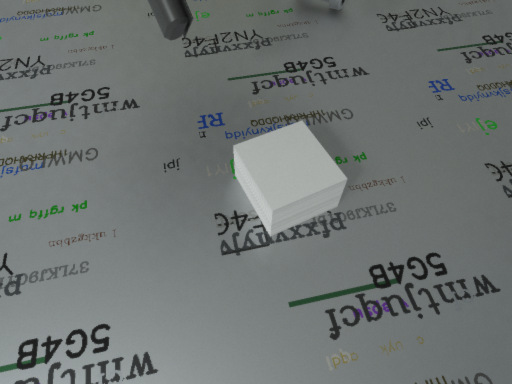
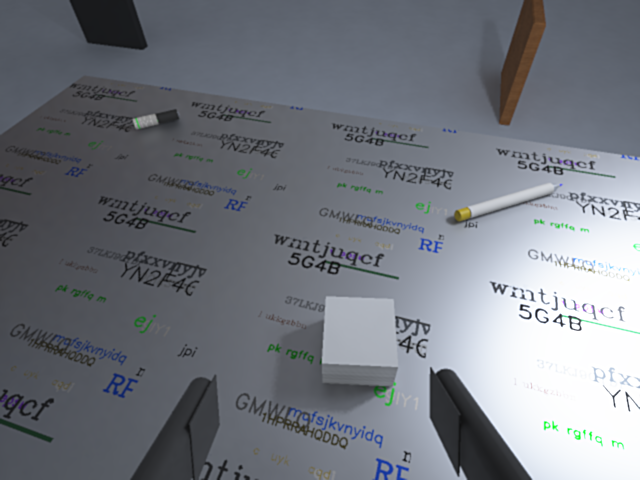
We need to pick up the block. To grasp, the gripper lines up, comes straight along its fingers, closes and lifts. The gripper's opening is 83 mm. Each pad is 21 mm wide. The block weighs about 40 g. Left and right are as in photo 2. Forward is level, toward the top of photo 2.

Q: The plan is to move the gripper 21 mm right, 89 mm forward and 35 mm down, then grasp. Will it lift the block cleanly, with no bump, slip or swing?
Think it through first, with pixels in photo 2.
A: Open fingertips: (289, 271) and (428, 267)
Their height above the table: 38 mm
Way in: clear.
Between the pads: nothing. They close 6 mm to the side of it.
Answer: No
